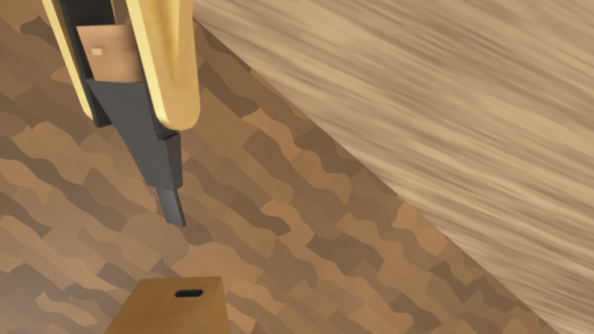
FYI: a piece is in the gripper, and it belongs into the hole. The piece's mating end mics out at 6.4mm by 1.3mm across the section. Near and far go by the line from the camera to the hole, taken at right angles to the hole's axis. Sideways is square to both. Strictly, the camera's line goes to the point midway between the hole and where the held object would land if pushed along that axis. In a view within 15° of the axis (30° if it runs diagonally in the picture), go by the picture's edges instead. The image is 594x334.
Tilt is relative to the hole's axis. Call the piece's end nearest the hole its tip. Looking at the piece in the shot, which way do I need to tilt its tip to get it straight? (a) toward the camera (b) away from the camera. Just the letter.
a

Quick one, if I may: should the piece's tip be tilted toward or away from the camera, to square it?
Toward

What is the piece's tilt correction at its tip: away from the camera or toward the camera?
The tip needs 6° toward the camera.

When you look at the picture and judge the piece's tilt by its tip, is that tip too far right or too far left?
The tip is too far right.

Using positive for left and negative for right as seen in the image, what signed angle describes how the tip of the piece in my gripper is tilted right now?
-4°

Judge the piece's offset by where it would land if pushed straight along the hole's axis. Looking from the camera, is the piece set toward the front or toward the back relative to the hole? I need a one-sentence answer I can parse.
It is set toward the back.

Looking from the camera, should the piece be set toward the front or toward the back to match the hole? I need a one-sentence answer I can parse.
It should be set toward the front.

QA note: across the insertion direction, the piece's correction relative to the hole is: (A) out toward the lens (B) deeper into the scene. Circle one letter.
A

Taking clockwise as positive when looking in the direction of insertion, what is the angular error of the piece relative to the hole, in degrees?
23°

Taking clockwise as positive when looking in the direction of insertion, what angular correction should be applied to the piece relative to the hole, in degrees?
-23°
